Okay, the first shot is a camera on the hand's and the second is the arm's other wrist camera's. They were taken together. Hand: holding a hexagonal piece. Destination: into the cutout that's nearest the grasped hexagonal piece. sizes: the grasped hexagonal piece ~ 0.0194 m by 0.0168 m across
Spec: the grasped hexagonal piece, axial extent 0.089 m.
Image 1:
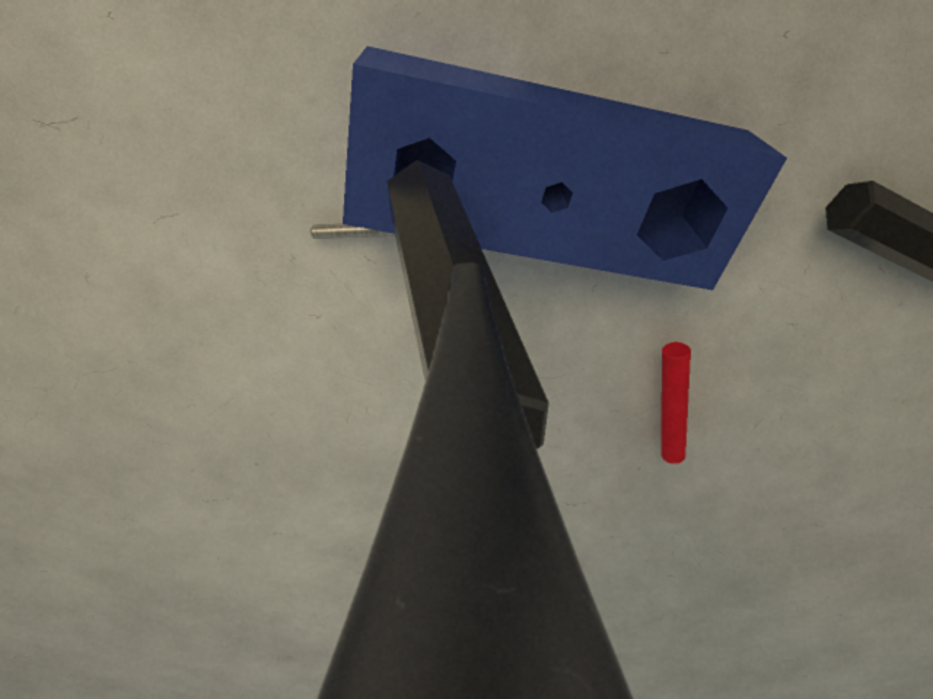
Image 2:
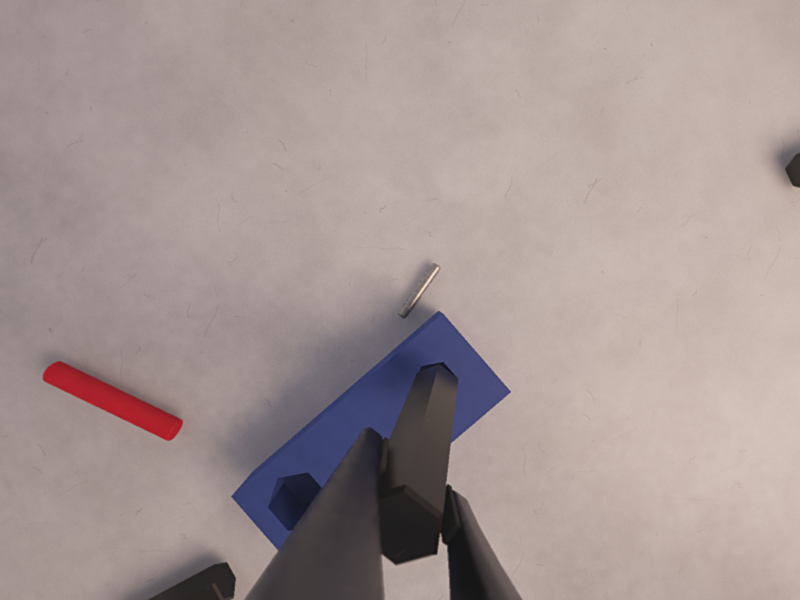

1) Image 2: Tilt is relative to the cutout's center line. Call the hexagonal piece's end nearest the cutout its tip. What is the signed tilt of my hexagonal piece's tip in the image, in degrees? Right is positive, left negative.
8.6°

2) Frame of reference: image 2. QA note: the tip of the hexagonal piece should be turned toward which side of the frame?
Left

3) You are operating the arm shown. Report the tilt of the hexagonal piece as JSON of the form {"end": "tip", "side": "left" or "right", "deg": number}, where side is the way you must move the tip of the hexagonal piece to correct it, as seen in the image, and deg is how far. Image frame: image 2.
{"end": "tip", "side": "left", "deg": 8.6}

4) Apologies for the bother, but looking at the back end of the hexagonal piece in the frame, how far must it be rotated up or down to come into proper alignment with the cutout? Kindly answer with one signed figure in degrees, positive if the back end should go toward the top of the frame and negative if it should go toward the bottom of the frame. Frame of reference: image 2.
+7.2°

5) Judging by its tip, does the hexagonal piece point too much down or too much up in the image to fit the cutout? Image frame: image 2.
up

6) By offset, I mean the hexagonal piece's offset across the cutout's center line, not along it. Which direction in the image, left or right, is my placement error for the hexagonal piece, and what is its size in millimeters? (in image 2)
Left, 0.7 mm

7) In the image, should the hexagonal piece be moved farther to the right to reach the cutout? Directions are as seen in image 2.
Yes

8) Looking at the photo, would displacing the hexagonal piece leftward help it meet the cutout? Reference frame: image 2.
No

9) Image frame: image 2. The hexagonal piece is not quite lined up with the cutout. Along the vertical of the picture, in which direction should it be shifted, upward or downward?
Downward

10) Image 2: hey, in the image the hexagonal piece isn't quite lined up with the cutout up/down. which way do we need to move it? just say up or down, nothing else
down

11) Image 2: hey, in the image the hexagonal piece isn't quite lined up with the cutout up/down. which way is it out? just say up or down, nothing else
up

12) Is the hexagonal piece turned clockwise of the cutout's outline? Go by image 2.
No.

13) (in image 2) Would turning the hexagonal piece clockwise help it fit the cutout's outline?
Yes.

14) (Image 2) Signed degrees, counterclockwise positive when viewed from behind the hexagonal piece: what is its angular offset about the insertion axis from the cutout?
+12.2
